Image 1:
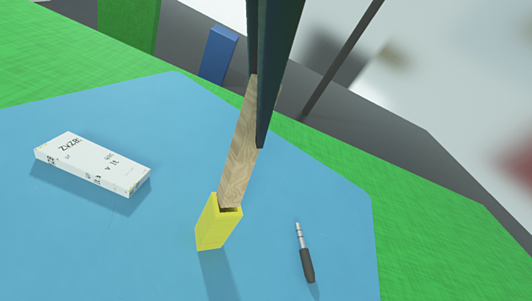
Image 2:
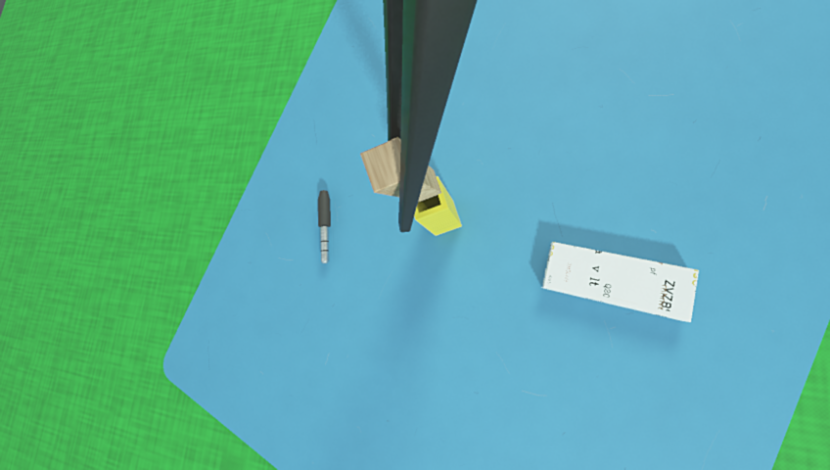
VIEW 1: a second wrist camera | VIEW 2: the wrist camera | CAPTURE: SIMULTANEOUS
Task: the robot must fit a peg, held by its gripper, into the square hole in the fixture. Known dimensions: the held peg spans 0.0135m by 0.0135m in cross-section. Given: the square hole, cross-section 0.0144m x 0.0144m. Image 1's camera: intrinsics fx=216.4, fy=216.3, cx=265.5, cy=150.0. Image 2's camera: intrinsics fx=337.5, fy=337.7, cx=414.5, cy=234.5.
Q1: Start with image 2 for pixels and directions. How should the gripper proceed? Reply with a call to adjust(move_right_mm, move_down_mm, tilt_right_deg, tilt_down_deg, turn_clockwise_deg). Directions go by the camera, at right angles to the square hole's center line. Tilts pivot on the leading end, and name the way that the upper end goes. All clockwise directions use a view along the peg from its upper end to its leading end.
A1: adjust(-2.5, 4.3, -5, -14, 0)

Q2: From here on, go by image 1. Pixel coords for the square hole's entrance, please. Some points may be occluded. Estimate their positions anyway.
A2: (227, 203)

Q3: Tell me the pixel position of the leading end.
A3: (227, 200)

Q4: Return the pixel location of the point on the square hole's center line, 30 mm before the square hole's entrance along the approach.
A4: (241, 178)

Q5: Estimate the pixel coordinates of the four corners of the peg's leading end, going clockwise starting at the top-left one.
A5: (215, 194), (233, 194), (239, 207), (220, 208)

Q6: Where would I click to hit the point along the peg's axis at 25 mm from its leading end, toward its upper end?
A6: (236, 171)

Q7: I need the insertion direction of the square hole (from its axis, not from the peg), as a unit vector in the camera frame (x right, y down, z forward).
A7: [-0.43, 0.70, 0.57]

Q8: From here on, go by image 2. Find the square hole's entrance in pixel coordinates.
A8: (426, 198)

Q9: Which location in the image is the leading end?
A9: (426, 186)

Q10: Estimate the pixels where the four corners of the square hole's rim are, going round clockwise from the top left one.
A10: (412, 191), (434, 182), (441, 204), (418, 213)

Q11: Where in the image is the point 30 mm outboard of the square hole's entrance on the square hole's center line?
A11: (412, 181)

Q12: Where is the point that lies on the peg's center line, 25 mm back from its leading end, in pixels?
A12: (419, 182)

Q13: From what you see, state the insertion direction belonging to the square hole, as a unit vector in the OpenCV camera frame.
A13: [0.28, 0.18, 0.94]

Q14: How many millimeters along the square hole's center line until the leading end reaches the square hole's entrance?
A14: 9 mm

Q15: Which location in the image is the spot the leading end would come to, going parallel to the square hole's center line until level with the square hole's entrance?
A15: (430, 190)

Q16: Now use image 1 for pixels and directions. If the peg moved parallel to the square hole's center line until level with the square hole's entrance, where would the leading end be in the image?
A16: (223, 207)

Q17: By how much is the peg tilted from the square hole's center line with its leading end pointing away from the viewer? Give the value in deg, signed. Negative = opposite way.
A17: -12

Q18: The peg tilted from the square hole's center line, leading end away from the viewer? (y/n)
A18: No
